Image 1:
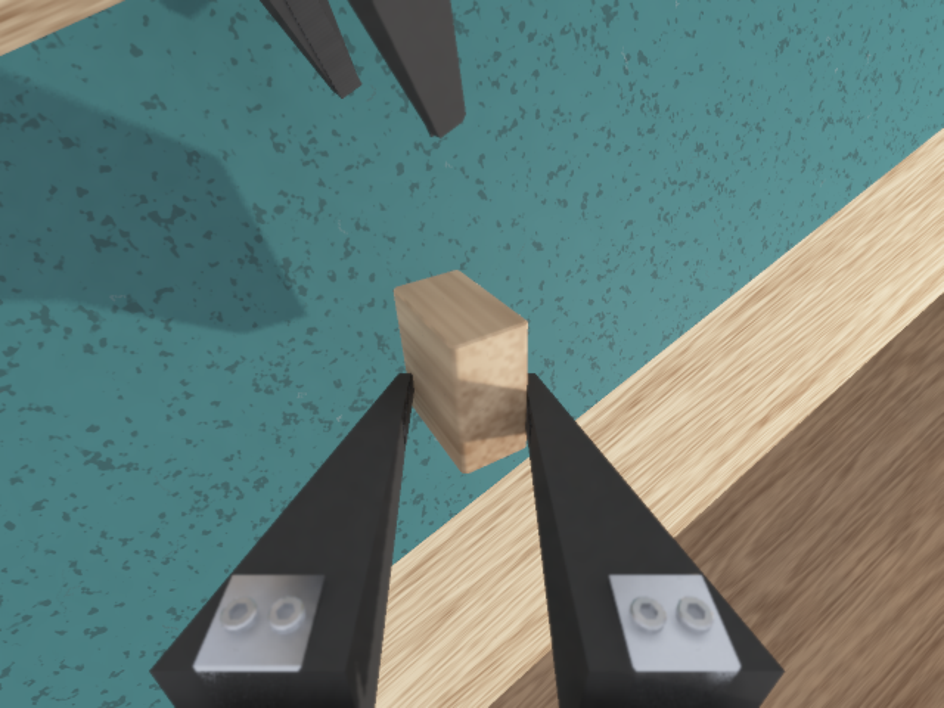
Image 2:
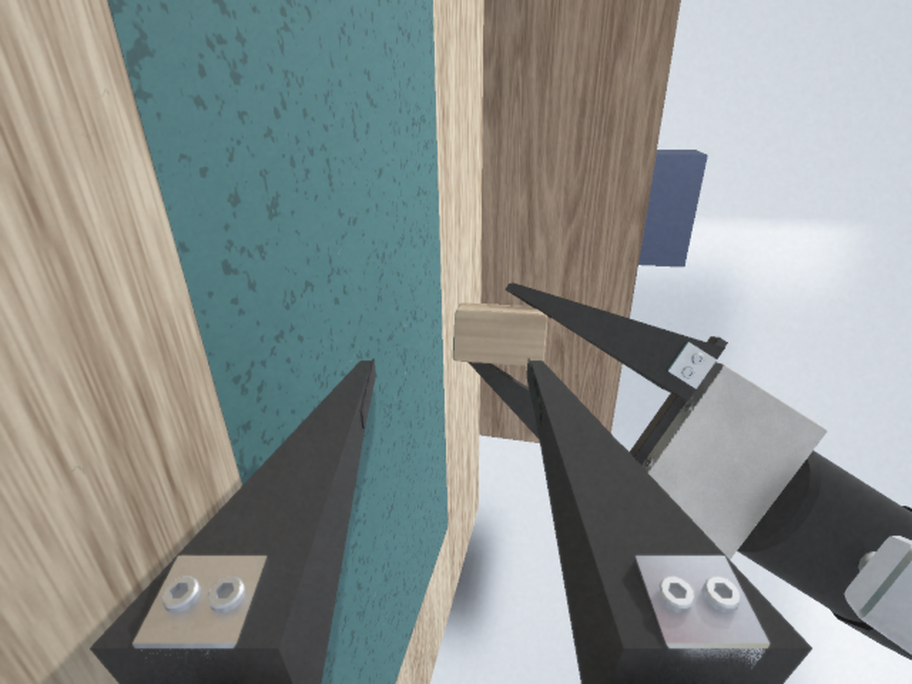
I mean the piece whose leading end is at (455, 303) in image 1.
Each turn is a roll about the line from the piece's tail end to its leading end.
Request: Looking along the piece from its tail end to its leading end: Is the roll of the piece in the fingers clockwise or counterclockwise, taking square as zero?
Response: Clockwise
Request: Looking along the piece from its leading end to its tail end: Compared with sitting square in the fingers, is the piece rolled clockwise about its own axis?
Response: No
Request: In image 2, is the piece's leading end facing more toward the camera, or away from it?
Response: Toward
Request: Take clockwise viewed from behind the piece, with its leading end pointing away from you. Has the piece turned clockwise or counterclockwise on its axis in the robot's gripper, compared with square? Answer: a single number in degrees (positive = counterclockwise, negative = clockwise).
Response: -28.7
